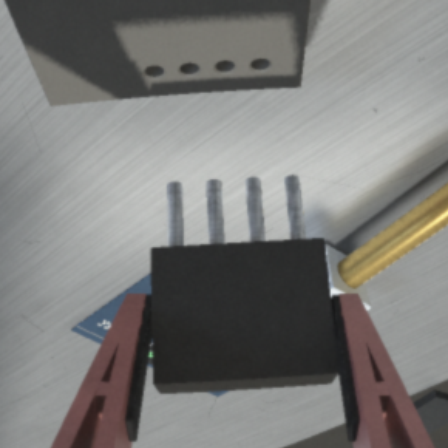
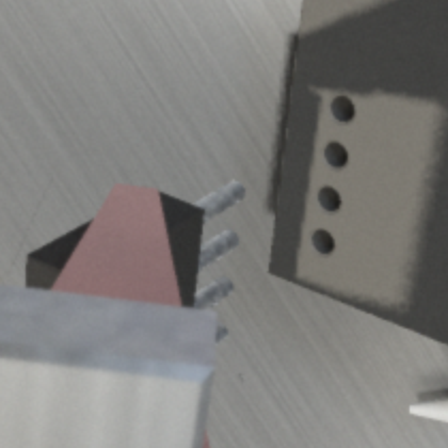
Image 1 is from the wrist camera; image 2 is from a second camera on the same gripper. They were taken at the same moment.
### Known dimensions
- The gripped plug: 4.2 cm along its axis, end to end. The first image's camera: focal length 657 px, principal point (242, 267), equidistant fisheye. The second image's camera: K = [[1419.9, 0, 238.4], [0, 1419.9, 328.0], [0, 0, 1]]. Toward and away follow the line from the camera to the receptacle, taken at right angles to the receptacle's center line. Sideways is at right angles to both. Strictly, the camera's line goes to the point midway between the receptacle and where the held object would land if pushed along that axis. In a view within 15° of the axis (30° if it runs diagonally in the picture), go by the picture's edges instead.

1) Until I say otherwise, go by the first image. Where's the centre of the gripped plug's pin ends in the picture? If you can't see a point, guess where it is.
(233, 181)
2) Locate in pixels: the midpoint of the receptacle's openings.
(207, 68)
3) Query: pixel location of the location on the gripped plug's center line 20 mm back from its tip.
(239, 273)
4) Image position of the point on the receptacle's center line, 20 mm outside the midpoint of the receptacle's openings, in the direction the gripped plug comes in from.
(211, 143)
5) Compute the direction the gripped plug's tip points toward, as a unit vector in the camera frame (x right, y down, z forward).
[-0.06, -0.93, 0.36]
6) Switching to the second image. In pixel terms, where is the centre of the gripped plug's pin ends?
(227, 262)
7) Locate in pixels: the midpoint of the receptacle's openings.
(331, 178)
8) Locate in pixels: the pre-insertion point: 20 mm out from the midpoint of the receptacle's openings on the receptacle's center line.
(266, 219)
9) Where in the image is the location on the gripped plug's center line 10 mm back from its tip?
(189, 287)
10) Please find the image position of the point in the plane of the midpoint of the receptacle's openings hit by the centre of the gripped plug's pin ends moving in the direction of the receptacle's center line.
(323, 199)
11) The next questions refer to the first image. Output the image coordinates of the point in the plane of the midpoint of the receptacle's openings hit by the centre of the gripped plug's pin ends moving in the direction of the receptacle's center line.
(225, 69)
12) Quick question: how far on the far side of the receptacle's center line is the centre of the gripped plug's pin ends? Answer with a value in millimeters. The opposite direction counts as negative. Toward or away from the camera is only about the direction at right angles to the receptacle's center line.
0.7
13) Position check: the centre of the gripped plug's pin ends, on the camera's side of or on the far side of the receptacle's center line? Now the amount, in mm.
0.7 mm to the far side
